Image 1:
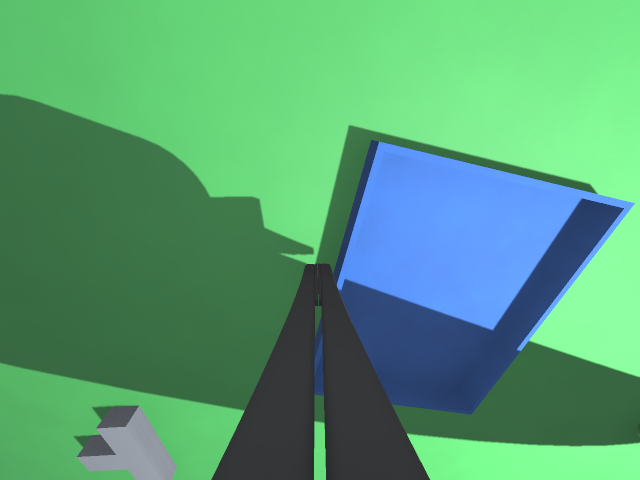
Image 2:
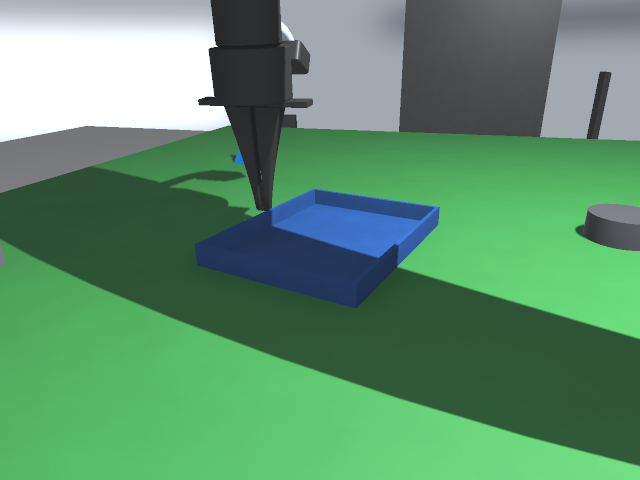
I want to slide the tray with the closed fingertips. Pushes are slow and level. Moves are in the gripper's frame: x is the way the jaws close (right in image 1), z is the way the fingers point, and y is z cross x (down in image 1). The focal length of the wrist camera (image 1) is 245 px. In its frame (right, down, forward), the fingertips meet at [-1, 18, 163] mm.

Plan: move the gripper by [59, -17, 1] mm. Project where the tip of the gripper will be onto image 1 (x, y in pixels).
[409, 242]

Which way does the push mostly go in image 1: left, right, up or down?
right

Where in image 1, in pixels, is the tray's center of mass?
[429, 302]

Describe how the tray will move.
It slides, and turns clockwise by about 20° (seen from above).
